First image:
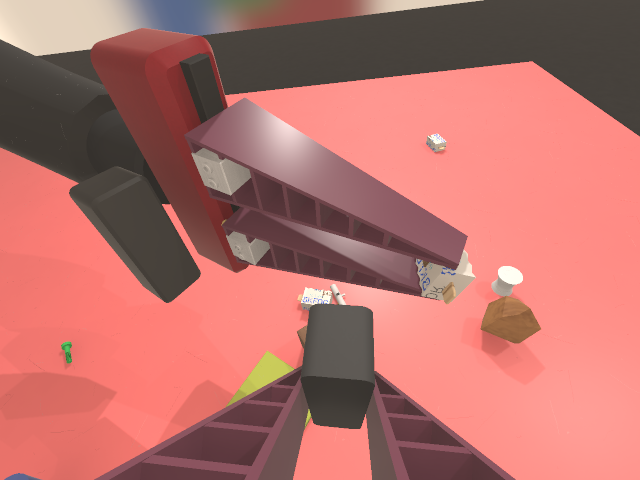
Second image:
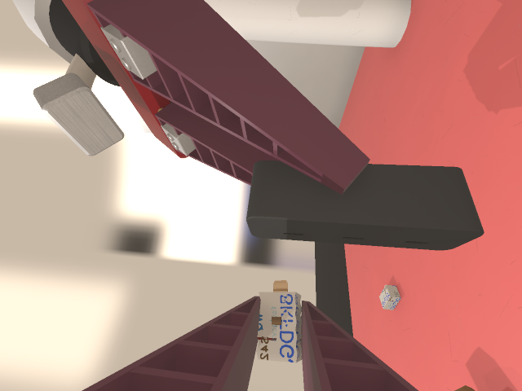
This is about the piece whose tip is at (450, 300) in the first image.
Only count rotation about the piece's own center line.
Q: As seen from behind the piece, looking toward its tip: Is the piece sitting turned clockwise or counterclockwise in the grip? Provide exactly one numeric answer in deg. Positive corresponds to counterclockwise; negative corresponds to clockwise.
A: 14

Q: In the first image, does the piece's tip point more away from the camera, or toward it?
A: toward

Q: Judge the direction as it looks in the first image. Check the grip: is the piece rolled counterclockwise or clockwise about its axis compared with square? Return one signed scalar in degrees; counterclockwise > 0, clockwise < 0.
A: -14
